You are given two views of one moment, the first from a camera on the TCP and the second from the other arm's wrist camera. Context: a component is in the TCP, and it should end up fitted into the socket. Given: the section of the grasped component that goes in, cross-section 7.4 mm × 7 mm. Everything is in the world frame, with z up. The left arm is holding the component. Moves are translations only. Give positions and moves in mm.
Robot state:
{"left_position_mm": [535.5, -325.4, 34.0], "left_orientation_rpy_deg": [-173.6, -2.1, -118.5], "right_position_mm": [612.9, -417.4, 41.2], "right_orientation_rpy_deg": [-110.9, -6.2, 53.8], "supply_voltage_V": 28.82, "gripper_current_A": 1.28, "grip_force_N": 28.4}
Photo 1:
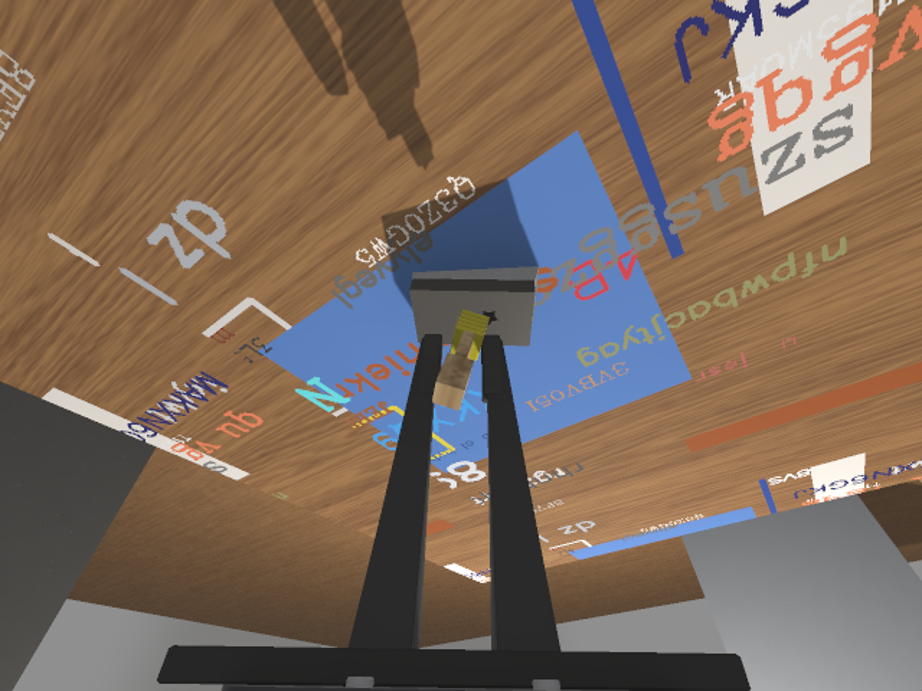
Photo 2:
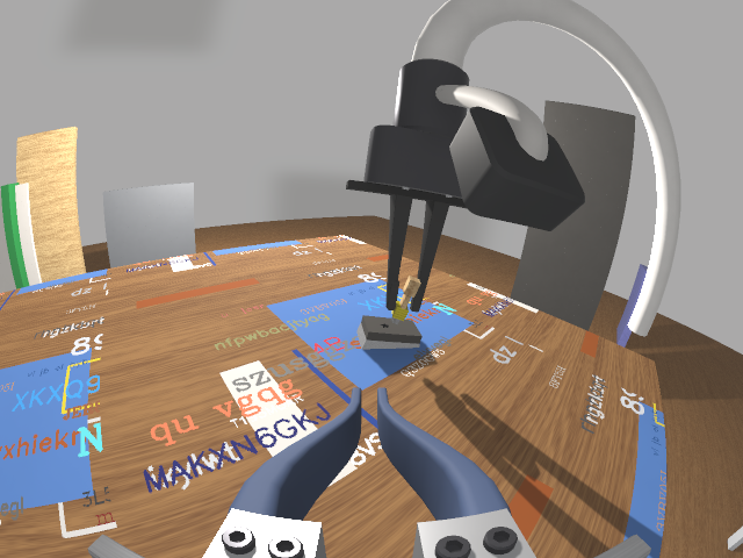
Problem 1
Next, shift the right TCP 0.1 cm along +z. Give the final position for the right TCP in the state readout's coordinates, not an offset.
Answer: [612.9, -417.4, 42.2]
